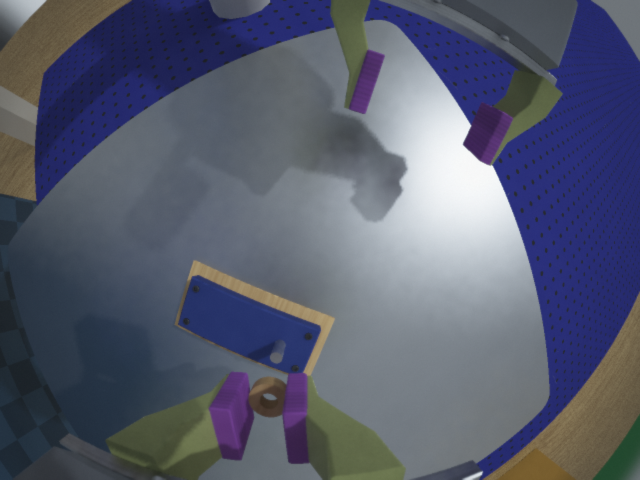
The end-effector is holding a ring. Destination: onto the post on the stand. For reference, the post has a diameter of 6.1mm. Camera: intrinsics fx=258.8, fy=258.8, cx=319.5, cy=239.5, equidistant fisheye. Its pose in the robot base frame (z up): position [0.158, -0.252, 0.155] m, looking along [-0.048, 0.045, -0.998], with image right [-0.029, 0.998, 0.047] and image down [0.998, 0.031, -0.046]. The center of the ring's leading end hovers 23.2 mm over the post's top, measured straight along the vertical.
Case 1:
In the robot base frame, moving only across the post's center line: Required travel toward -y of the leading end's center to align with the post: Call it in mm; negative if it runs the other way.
0
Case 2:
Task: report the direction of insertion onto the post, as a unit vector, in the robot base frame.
[0.00, 0.00, -1.00]
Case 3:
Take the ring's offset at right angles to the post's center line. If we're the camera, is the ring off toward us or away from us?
away from us
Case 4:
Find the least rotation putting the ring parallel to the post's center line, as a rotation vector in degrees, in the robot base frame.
[0, 2, 0]
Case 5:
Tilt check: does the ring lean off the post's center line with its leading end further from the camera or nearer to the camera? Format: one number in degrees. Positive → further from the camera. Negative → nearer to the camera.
2
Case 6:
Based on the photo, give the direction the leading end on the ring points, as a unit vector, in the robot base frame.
[0.04, 0.00, -1.00]
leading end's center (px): [270, 392]
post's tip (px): [276, 357]
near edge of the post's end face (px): [277, 352]
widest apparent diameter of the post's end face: 12 px
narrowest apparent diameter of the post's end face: 11 px
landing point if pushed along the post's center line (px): [276, 369]
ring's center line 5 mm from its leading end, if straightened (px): [269, 398]
